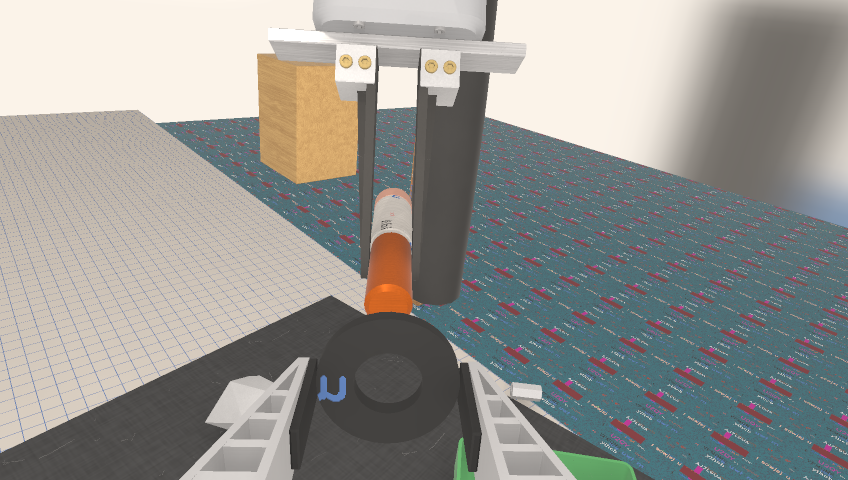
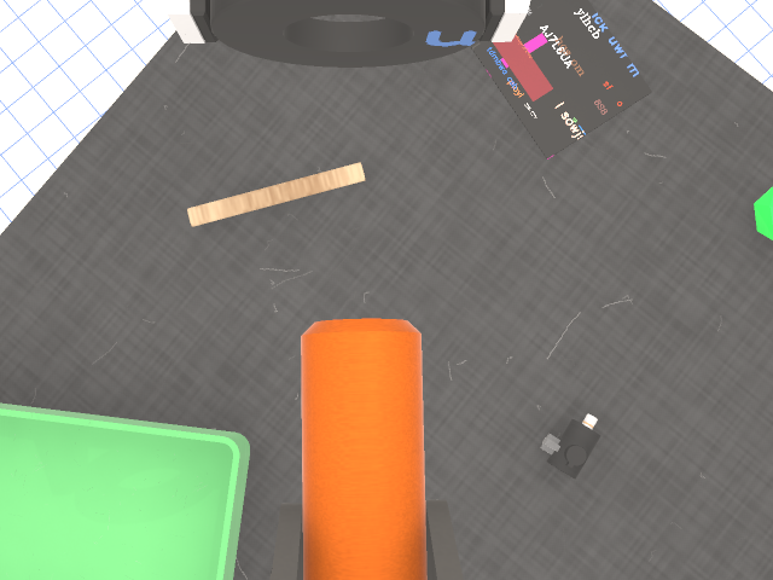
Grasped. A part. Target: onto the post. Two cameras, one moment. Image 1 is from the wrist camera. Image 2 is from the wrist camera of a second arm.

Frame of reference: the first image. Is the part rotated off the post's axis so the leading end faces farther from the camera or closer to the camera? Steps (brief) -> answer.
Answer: If it were straight, the part would be seen about 40° from end-on
It's seen about 33° from end-on
Its tail end leans 40 - 33 = 7° closer to the camera, so its leading end points farther from the camera
Answer: Farther
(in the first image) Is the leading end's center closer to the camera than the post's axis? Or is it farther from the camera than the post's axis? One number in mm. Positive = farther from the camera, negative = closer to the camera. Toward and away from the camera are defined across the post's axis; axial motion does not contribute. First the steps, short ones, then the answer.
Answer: The first image: leading end at [388, 374], post at [388, 307]
The second image: leading end at [348, 34], post at [361, 322]
Let g be the gap along the axis, d the offset away from the first image's camera, and s the offset to the right in the first image
s ≈ 1.2 mm
In the first image it looks 19.8 mm out along the axis: 0.55 g + 0.84 d = 19.8
In the second image it looks 44.4 mm out along the axis: 1.0 g - 0.07 d = 44.4
Solving: g = 44.0 mm, d = -5.3 mm
Answer: -5.3
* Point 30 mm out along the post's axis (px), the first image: [385, 358]
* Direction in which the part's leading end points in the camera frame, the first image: [-0.04, -0.32, 0.95]
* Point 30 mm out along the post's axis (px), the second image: [357, 133]
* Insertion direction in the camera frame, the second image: [0.02, 0.99, -0.10]
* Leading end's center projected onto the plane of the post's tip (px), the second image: [353, 319]
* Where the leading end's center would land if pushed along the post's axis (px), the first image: [391, 296]
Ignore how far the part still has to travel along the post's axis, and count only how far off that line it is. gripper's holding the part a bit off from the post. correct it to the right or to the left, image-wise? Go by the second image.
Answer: to the right
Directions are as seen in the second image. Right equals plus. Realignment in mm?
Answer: 1.2 mm
